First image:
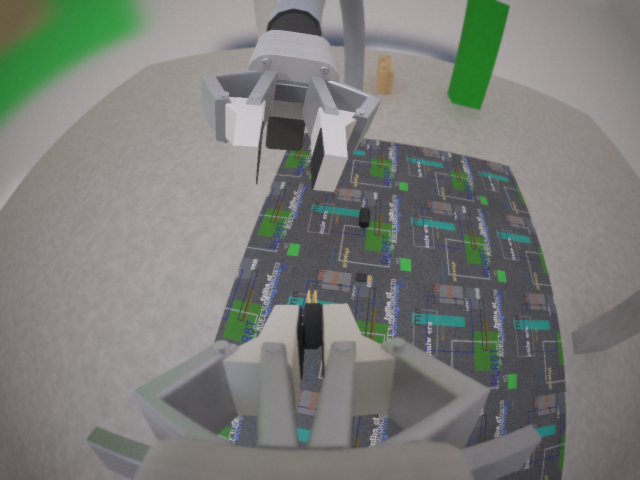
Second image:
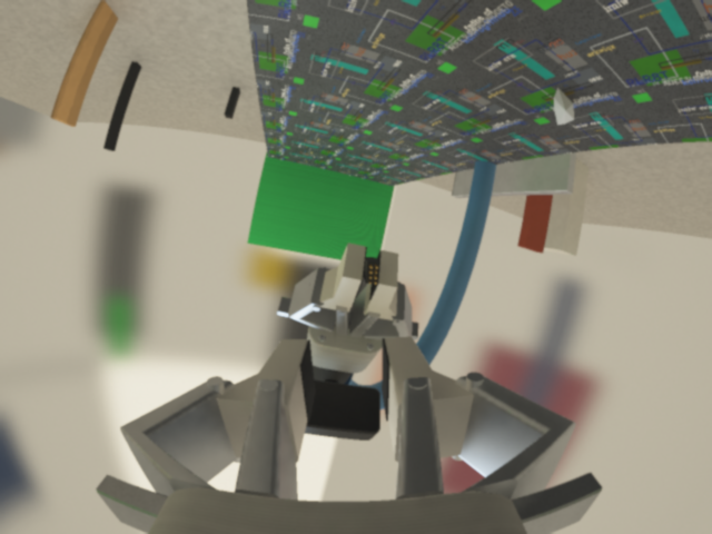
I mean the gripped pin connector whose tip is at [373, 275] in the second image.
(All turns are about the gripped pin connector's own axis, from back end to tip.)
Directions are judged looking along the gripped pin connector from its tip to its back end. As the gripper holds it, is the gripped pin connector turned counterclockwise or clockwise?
Counterclockwise
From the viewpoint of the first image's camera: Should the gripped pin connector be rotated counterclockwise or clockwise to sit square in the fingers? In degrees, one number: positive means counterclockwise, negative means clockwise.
+9
